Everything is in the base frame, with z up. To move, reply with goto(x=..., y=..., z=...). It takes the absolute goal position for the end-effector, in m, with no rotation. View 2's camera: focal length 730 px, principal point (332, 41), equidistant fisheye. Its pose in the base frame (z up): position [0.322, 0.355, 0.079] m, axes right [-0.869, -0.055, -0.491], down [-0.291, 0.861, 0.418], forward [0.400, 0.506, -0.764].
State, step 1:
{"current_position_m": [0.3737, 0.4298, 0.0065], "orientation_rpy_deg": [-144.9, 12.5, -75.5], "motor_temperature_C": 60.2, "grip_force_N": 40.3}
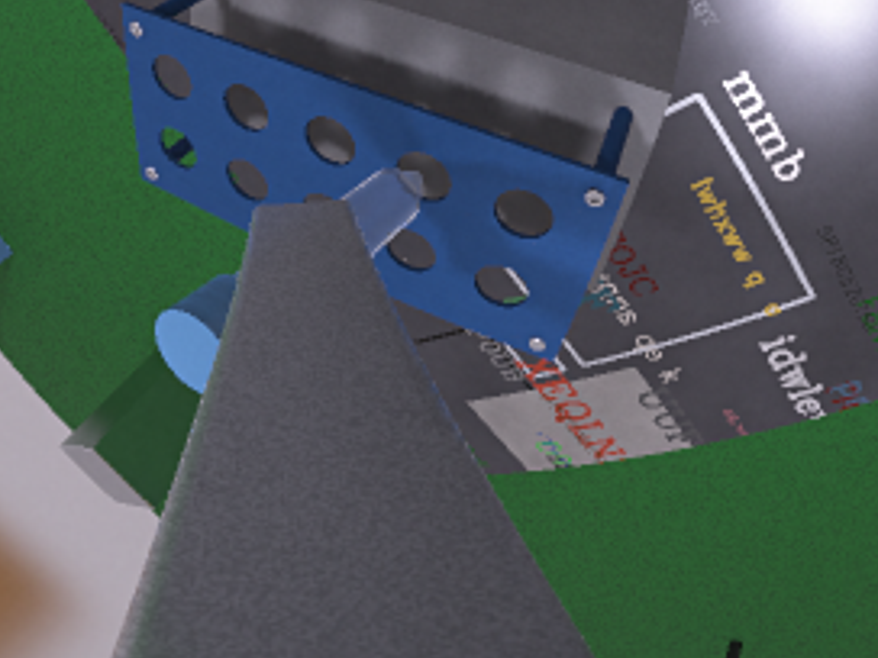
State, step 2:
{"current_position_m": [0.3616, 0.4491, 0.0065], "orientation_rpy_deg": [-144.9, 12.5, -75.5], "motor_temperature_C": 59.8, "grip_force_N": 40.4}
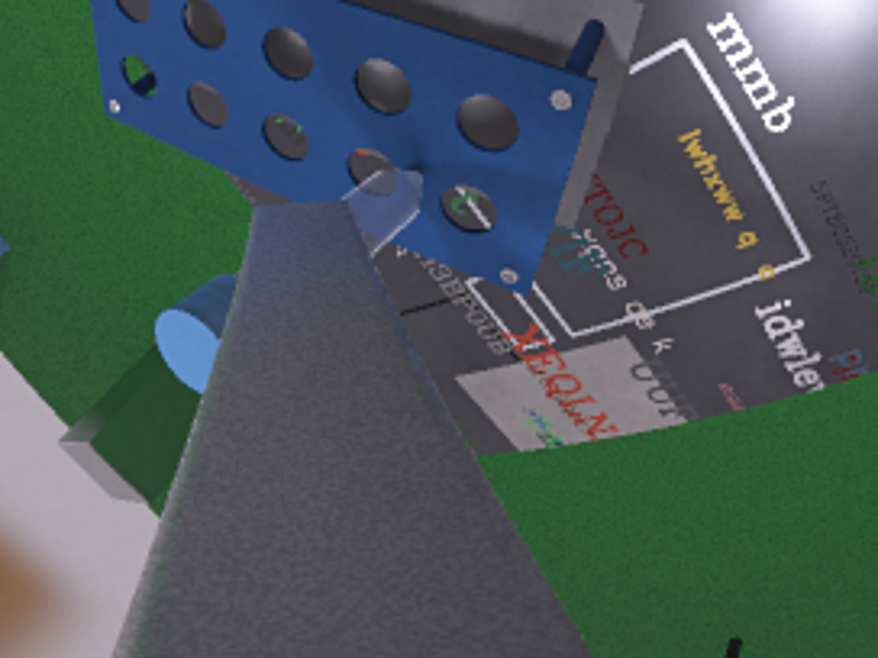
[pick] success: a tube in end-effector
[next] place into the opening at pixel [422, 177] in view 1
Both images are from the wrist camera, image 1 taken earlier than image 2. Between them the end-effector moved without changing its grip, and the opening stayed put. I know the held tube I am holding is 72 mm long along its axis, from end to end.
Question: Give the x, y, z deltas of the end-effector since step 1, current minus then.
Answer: [-0.0121, 0.0193, 0.0000]
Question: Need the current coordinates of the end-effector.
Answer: [0.3616, 0.4491, 0.0065]
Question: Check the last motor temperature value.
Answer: 59.8 C
